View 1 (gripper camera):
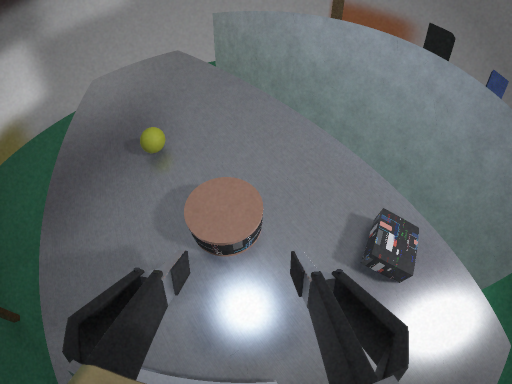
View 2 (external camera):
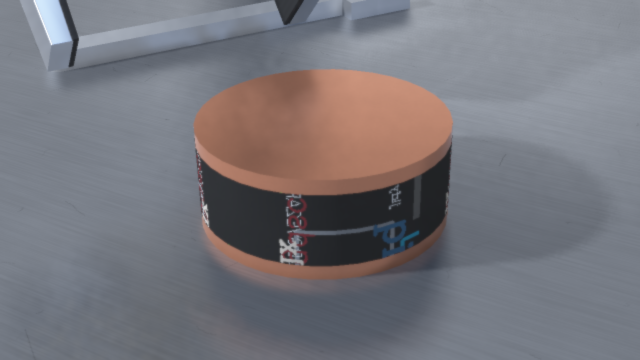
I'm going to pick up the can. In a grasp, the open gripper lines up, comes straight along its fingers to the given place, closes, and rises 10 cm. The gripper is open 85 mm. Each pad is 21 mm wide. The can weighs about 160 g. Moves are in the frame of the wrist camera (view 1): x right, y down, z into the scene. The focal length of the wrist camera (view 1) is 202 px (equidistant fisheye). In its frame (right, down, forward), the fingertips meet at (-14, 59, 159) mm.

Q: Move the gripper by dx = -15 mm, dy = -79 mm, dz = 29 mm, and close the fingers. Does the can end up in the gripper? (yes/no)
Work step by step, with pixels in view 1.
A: Open fingertips: (182, 171) and (270, 170)
Their height above the table: 75 mm
Way in: clear.
Between the pads: nothing. They close 46 mm to the side of it.
Answer: no

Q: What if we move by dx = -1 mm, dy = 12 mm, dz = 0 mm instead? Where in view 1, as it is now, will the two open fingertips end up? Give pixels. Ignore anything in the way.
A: (189, 275) and (288, 275)

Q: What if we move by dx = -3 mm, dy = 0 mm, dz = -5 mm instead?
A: (183, 263) and (287, 264)

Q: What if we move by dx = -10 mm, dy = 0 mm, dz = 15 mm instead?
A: (184, 256) and (277, 257)

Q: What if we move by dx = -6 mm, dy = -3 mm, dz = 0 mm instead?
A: (182, 258) and (283, 259)

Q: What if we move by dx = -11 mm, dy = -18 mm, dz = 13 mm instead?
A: (181, 238) and (276, 239)

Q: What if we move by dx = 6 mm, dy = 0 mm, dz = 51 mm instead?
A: (209, 246) and (288, 246)

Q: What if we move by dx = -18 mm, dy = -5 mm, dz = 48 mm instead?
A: (186, 241) and (265, 242)

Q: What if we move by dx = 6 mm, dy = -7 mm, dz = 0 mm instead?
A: (195, 254) and (298, 254)
